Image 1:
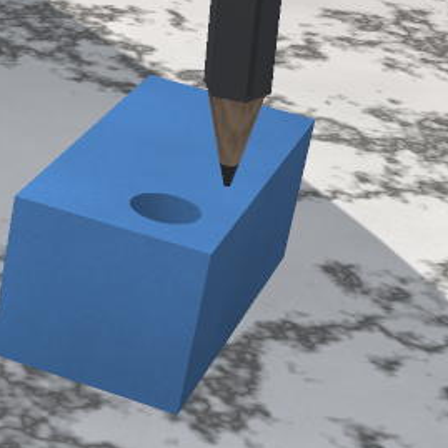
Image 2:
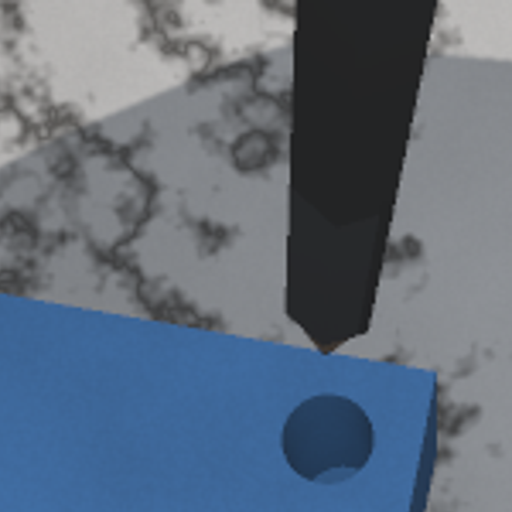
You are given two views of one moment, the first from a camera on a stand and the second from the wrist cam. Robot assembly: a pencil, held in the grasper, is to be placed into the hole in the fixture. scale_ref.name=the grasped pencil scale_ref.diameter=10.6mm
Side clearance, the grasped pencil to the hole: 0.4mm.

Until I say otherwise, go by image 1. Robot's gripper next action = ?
Tilt the pencil's back end 5 degrees right and 7 degrees away from the camera, pivoting on its lower end. Move the pencil 8.7 mm left. Then guide it straight in.
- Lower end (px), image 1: (227, 185)
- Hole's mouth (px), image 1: (165, 208)
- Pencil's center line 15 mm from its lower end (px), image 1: (235, 99)
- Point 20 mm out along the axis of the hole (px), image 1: (188, 91)
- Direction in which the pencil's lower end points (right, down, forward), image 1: [-0.02, 0.87, 0.50]
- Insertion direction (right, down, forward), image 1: [-0.13, 0.90, 0.41]
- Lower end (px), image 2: (325, 350)
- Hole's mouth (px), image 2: (327, 439)
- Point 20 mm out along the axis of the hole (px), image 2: (312, 374)
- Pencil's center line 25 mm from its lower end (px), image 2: (335, 270)
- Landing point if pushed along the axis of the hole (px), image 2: (329, 371)
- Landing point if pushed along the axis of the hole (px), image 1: (219, 220)

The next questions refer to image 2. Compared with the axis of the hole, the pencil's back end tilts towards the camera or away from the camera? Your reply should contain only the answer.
Towards

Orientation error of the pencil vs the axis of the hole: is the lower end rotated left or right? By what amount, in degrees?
6 degrees left

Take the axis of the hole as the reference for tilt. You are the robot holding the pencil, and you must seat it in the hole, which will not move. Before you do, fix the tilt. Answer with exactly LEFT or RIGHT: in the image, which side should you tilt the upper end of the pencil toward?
LEFT
